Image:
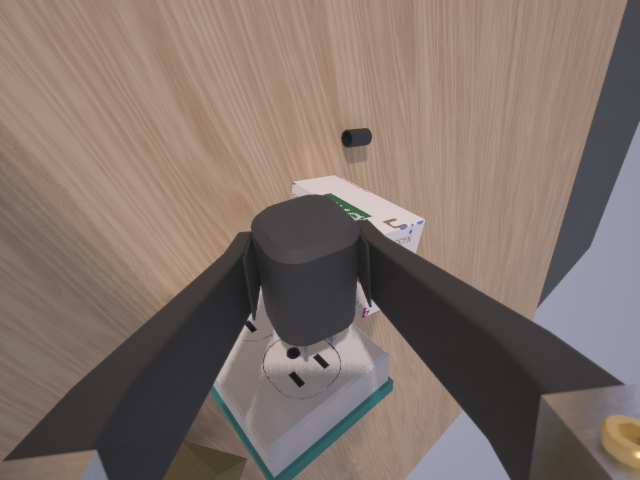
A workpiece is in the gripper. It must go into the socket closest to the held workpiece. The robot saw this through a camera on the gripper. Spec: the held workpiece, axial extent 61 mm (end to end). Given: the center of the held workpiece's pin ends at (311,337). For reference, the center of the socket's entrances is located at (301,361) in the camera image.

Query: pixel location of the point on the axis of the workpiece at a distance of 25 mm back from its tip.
(308,297)
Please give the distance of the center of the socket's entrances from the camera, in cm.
16.7 cm
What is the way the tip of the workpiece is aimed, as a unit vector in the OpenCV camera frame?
[0.02, 0.77, 0.64]
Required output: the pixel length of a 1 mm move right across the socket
2.4
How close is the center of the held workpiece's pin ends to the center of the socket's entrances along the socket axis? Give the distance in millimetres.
8.8 mm
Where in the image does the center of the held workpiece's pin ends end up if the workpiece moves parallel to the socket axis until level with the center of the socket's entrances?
(312,351)
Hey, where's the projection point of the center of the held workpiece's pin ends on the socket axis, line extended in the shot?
(299,348)
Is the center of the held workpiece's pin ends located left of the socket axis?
no
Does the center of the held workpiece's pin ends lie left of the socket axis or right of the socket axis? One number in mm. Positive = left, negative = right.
-5.3
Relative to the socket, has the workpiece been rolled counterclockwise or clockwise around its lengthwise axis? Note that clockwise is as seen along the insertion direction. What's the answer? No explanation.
clockwise
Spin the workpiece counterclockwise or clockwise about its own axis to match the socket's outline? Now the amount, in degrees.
12° counterclockwise
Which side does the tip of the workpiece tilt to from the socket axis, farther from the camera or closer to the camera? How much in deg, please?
3° farther
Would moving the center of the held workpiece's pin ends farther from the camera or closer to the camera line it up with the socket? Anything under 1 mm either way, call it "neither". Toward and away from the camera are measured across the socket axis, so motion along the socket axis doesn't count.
closer
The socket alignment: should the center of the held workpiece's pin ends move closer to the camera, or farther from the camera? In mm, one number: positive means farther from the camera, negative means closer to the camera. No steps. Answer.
-4.6
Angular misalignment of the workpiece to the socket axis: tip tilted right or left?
left
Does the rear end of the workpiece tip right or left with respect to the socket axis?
right
